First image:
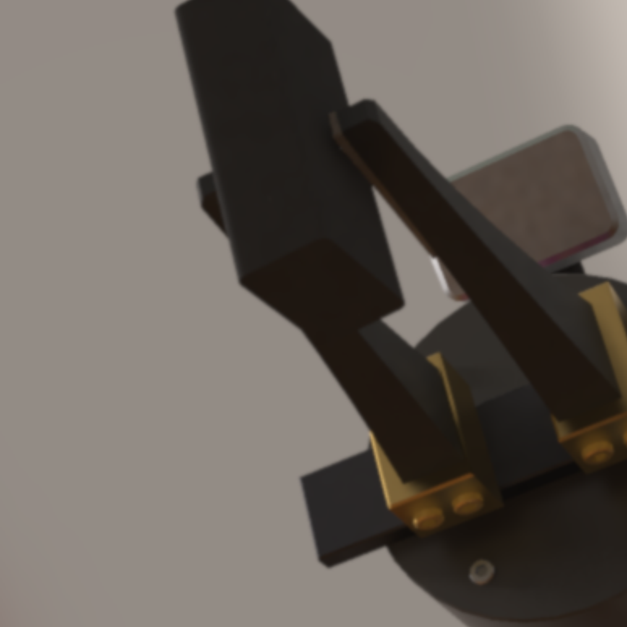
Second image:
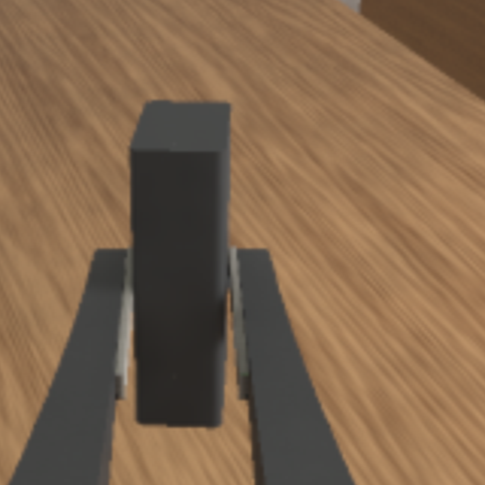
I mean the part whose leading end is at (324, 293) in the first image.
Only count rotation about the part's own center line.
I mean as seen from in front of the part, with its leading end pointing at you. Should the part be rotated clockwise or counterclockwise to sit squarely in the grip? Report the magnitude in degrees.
4 degrees clockwise

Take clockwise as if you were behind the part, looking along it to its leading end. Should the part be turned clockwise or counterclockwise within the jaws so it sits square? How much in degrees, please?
4 degrees counterclockwise
